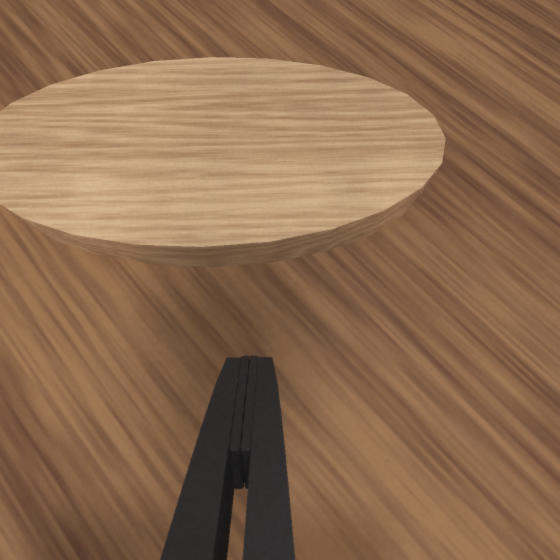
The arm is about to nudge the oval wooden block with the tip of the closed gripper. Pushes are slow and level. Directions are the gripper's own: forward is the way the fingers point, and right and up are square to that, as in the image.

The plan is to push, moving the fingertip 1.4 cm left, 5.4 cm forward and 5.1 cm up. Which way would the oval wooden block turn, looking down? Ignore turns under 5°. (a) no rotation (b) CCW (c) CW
a
